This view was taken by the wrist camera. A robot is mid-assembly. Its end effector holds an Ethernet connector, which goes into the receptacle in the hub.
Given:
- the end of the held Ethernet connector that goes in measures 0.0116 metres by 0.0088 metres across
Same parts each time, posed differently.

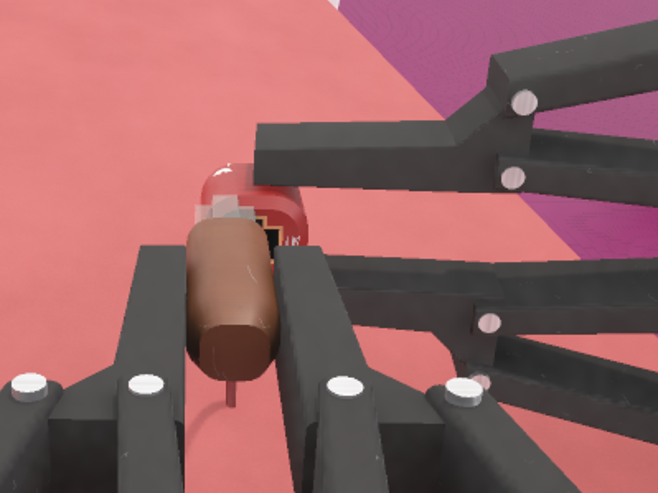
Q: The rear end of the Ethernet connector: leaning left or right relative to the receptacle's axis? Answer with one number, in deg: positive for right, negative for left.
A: 0.0
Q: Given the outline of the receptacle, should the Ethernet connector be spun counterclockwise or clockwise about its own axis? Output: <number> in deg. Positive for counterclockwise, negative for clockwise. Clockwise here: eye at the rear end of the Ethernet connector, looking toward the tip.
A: 0.0
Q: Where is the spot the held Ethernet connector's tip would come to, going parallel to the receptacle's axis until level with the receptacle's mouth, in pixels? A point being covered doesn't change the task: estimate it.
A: (224, 220)
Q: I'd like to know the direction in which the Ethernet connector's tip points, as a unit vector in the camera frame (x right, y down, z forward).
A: [0.03, -0.45, 0.89]
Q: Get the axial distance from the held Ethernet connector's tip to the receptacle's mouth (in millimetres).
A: 0.1 mm

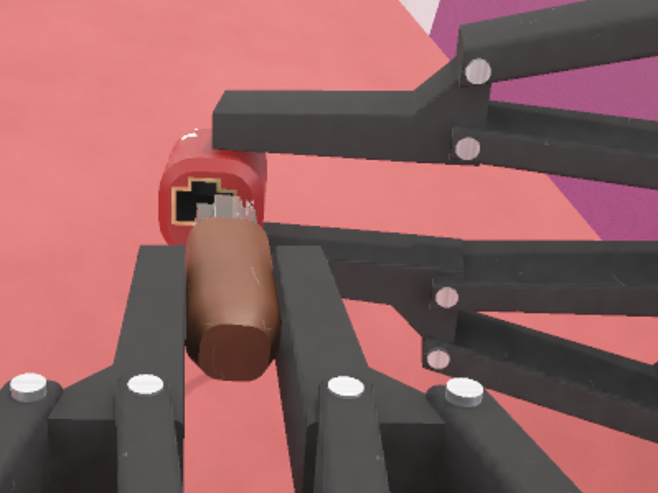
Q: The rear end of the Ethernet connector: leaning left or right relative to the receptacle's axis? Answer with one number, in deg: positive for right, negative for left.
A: 5.8
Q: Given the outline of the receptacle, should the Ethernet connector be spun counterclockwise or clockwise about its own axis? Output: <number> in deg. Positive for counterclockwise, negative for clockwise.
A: 5.0
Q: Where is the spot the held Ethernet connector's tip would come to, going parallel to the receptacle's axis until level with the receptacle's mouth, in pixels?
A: (226, 211)
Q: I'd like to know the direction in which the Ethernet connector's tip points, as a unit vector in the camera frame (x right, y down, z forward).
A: [0.03, -0.45, 0.89]
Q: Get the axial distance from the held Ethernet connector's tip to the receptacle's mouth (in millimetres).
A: 4.9 mm

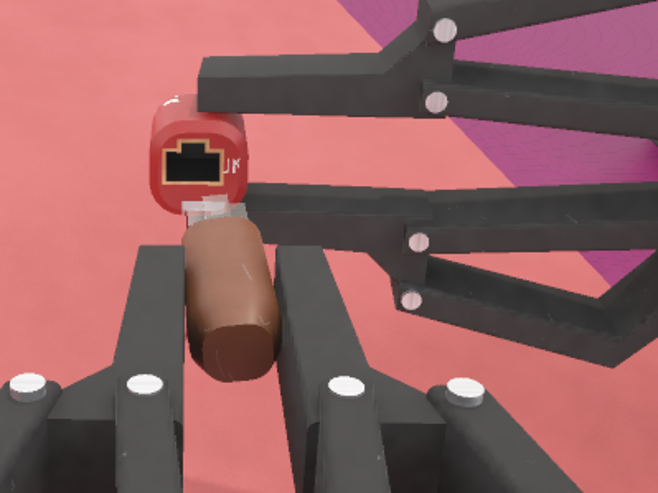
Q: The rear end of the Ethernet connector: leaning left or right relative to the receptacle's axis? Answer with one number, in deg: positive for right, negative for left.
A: 2.2
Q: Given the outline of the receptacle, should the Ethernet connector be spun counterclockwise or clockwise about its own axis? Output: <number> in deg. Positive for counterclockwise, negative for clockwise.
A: -6.2
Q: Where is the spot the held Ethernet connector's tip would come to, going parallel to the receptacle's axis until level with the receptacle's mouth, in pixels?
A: (214, 181)
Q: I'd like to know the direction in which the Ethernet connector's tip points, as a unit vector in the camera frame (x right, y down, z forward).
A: [-0.01, -0.45, 0.89]
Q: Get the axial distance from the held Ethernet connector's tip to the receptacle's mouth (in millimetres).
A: 21.4 mm

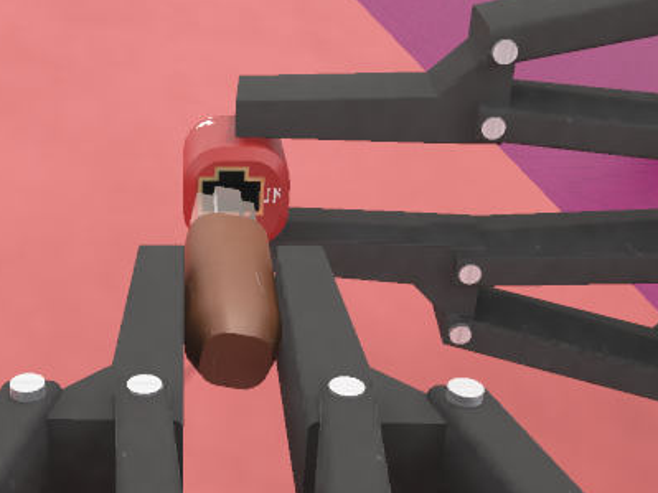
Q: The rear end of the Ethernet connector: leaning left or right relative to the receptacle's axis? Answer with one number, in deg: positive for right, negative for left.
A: 0.2
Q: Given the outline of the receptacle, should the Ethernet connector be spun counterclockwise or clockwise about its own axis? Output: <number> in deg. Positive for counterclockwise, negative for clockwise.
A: 11.2
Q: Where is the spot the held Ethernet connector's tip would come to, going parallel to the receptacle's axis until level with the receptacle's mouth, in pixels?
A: (220, 201)
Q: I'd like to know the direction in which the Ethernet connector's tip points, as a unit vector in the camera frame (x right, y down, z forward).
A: [0.01, -0.51, 0.86]
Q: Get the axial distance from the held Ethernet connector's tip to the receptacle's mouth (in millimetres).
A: 5.0 mm

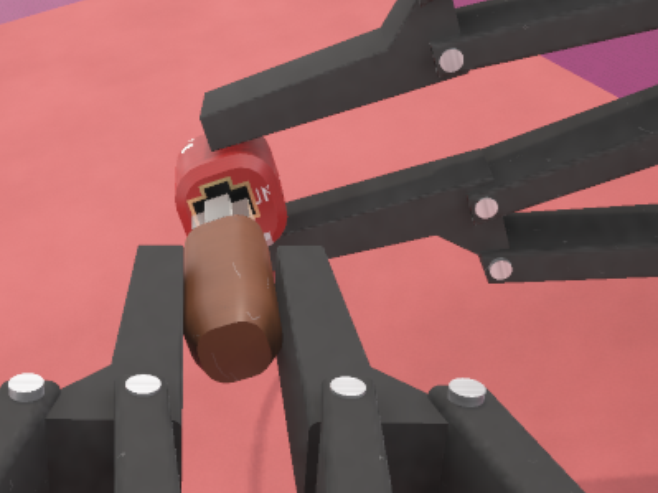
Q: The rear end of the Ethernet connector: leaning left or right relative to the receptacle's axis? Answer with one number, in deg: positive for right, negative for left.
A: -0.1
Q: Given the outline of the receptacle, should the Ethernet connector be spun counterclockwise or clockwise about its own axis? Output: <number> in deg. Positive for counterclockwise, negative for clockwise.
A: 0.0
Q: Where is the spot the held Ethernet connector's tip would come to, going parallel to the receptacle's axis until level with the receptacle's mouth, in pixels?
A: (223, 208)
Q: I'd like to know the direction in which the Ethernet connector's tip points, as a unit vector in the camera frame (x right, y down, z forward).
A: [0.03, -0.45, 0.89]
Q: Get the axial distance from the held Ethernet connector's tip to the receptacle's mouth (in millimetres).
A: 6.9 mm

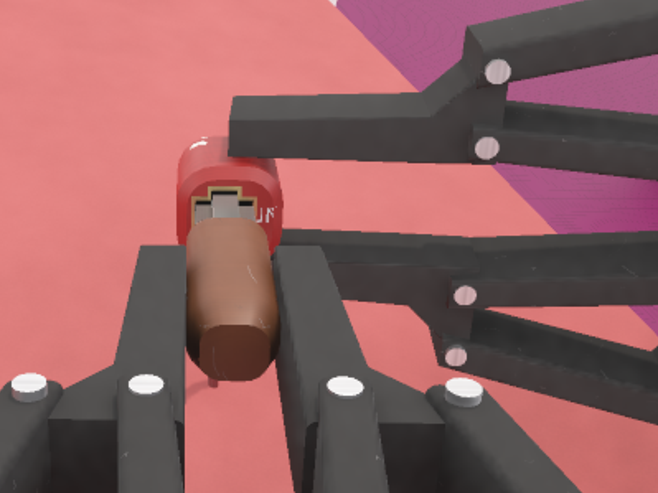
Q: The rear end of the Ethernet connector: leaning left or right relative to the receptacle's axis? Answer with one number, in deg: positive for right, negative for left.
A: 0.0
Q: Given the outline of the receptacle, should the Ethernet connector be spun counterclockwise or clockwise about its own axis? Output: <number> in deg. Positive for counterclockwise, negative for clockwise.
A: 0.0
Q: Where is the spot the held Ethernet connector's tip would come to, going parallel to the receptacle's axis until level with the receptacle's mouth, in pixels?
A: (223, 215)
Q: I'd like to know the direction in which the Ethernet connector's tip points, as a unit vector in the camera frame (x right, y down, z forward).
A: [0.03, -0.45, 0.89]
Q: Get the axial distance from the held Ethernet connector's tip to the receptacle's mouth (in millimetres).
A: 2.3 mm

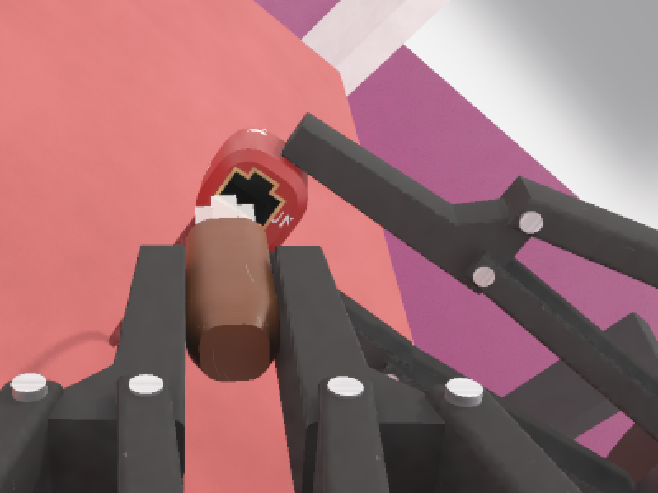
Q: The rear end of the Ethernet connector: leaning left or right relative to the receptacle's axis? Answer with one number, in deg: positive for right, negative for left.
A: 6.6
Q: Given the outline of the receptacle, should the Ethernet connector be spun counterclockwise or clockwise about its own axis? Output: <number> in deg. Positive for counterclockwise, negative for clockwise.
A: -35.9
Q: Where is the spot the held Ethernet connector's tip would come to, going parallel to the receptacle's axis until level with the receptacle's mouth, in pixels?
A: (229, 195)
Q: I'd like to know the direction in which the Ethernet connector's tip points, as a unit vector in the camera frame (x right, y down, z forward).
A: [0.03, -0.45, 0.89]
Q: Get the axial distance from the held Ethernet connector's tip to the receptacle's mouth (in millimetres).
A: 16.4 mm
